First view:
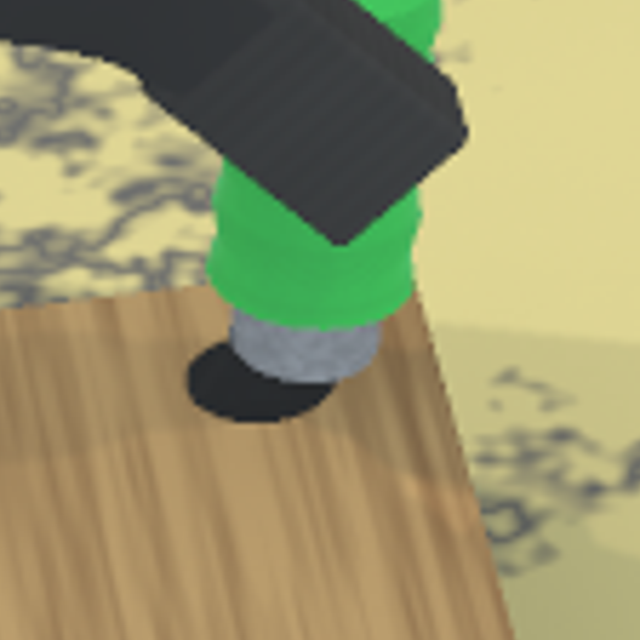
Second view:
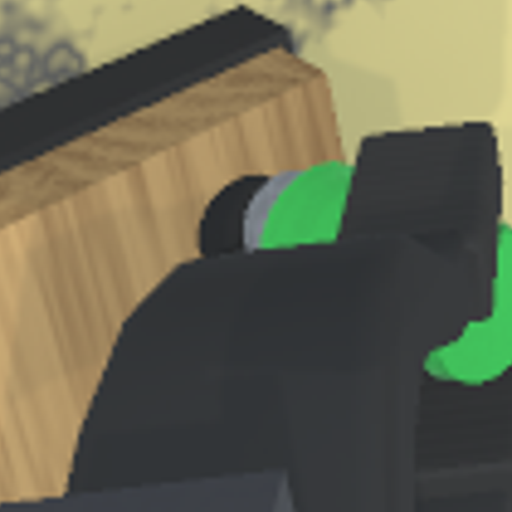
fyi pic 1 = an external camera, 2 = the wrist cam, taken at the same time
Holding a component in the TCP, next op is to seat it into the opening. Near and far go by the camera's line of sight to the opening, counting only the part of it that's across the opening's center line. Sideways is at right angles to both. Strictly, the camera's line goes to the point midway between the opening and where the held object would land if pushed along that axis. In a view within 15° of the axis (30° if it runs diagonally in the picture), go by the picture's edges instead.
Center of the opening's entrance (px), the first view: [260, 377]
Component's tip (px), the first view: [303, 343]
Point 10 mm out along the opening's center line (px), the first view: [255, 266]
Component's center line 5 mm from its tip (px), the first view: [309, 285]
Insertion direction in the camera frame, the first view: [-0.01, 0.84, 0.54]
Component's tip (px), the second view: [284, 219]
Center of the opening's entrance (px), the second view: [245, 224]
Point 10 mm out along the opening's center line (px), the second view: [294, 259]
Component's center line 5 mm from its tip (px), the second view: [313, 231]
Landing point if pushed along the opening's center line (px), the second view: [271, 210]
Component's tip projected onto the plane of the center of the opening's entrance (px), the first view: [305, 372]

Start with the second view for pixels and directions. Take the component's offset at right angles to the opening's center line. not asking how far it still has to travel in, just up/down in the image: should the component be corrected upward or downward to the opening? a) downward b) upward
a

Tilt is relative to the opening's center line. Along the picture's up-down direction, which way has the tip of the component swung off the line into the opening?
Downward

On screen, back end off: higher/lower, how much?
Higher, 7°

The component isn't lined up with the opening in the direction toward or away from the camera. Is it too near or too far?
Too far

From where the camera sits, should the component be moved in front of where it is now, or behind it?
in front
